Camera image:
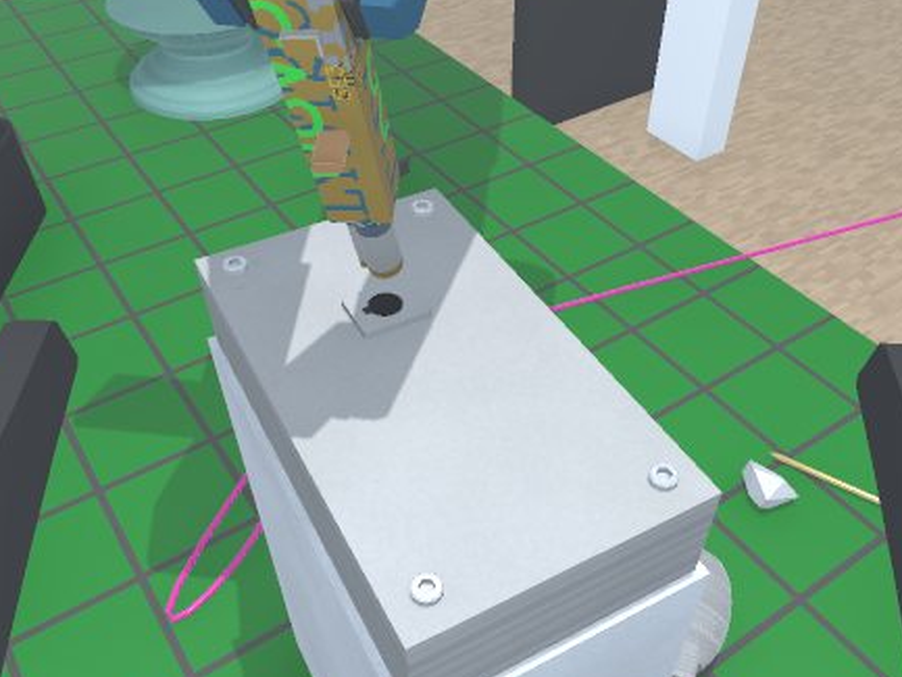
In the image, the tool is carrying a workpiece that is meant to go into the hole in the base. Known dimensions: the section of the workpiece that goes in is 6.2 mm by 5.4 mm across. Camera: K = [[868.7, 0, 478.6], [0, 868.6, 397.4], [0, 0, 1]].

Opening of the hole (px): [385, 304]
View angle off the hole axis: 50.1 degrees
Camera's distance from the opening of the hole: 13.9 cm
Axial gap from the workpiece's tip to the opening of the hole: 10 mm
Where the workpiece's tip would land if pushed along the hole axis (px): [390, 314]

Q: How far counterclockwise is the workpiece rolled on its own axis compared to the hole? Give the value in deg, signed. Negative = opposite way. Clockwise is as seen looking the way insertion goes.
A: -34.0

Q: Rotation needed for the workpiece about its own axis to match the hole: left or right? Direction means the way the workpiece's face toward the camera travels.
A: Right

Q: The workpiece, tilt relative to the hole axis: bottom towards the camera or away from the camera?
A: Away

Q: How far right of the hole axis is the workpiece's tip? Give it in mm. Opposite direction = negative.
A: 1

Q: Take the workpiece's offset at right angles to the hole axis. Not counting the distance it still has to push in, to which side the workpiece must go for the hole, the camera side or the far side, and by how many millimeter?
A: To the far side, 3 mm.

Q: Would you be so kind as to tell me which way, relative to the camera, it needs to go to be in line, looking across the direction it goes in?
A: Away from the camera

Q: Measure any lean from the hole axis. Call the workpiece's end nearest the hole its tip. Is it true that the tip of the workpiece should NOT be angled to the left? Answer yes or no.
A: no

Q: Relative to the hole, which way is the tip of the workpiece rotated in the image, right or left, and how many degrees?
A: Right, 7.2 degrees
